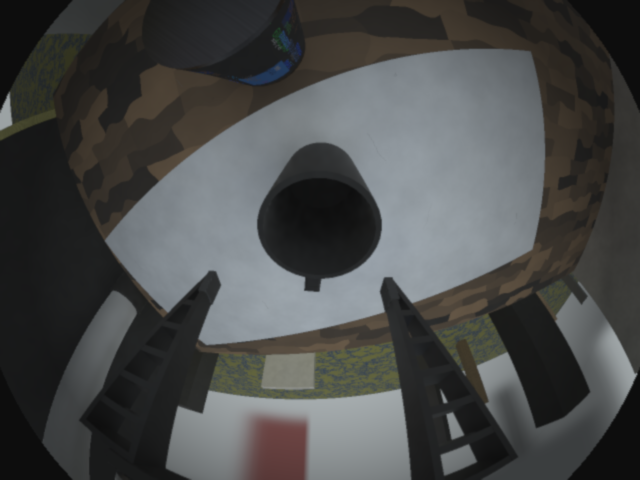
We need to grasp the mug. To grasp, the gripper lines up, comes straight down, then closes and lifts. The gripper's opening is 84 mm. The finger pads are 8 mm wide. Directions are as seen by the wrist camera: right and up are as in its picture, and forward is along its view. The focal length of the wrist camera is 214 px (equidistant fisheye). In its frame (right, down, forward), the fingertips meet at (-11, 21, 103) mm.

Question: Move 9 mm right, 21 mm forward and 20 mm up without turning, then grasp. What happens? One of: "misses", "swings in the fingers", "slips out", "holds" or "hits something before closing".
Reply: holds

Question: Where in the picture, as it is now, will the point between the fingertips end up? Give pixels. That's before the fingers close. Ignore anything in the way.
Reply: (315, 242)

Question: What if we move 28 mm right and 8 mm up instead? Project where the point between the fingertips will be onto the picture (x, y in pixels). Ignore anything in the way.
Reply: (355, 267)

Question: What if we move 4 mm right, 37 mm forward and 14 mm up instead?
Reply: (309, 251)

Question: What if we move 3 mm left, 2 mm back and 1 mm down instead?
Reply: (290, 286)

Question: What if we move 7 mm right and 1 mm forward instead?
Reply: (310, 282)

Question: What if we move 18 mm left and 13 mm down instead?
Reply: (264, 306)

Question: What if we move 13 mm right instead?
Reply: (324, 283)

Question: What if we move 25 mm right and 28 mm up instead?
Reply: (348, 226)

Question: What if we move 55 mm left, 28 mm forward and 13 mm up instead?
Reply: (220, 251)
